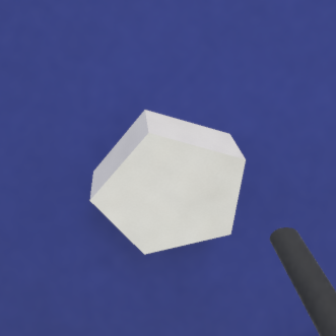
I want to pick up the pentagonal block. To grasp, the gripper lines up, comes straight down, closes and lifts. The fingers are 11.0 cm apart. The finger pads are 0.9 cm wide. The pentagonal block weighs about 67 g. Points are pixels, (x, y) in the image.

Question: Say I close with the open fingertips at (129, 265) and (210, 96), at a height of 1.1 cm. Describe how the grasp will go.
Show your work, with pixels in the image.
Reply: Way in: clear.
The fingers overlap it by 1.0 cm from their tips.
Width at the pads: 6.7 cm
Once gripped, the pads press on it about 5° from head-on.
Weight: about 67 g
Center of mass: (168, 184), 0.4 cm horizontally from the middle of where it's gripped
The pads can hold that.
Answer: It's held firmly, and lifts cleanly.
